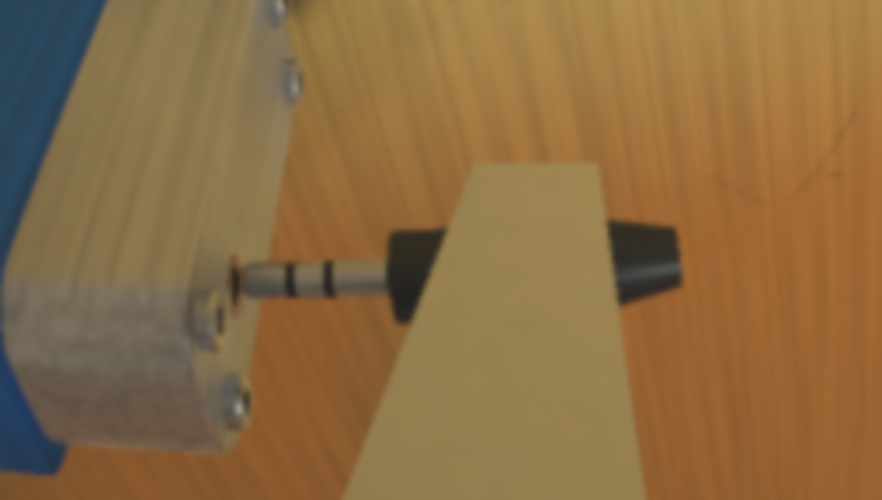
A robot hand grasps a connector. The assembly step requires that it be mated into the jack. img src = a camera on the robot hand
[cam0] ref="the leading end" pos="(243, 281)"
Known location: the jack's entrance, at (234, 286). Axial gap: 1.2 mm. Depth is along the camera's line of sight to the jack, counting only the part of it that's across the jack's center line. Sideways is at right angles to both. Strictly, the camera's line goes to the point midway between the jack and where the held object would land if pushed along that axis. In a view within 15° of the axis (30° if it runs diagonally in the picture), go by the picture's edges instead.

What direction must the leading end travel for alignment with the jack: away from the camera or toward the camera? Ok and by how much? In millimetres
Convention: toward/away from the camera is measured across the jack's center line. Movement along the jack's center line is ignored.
1.2 mm away
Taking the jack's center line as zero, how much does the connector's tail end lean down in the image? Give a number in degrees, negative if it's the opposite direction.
-2
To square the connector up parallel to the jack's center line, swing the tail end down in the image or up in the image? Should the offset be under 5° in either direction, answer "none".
none
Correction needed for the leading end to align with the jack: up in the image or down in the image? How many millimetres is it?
0.5 mm down
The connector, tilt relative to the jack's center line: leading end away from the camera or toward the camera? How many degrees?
2° away
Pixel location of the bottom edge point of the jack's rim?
(234, 306)
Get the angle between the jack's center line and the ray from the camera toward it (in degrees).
77
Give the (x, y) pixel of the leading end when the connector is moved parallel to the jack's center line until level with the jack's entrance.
(231, 280)
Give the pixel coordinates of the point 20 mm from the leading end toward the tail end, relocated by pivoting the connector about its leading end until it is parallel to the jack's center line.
(461, 280)
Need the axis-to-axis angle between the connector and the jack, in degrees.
2
